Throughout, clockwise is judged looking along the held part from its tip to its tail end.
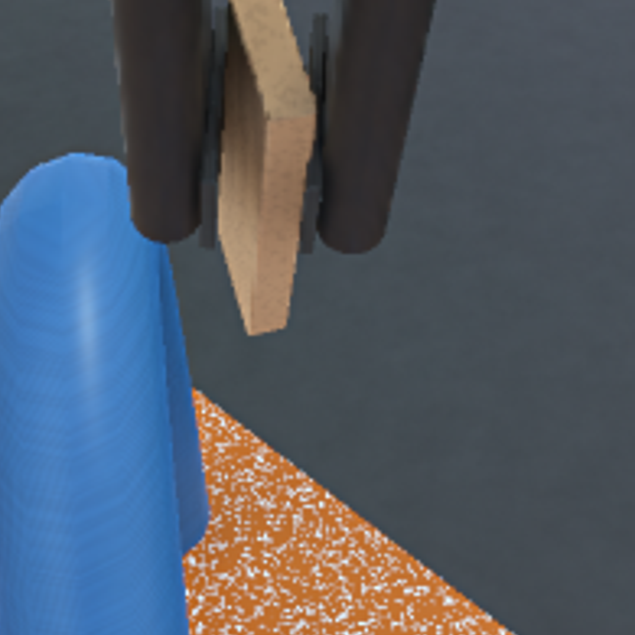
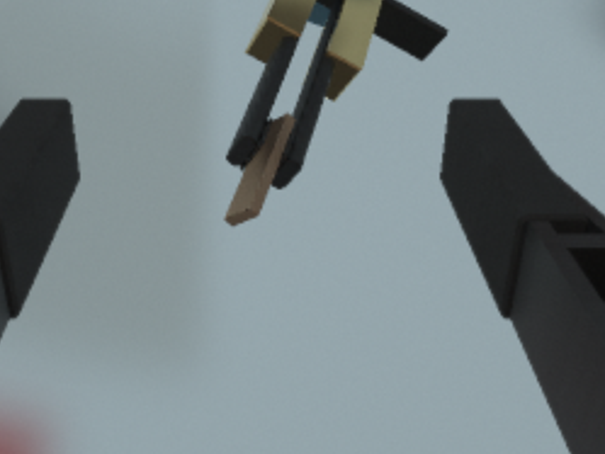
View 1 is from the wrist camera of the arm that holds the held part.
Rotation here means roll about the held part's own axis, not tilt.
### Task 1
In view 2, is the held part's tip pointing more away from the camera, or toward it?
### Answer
toward

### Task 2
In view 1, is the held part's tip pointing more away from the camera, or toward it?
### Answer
away

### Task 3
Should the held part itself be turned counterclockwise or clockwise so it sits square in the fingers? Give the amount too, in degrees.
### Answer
18° counterclockwise
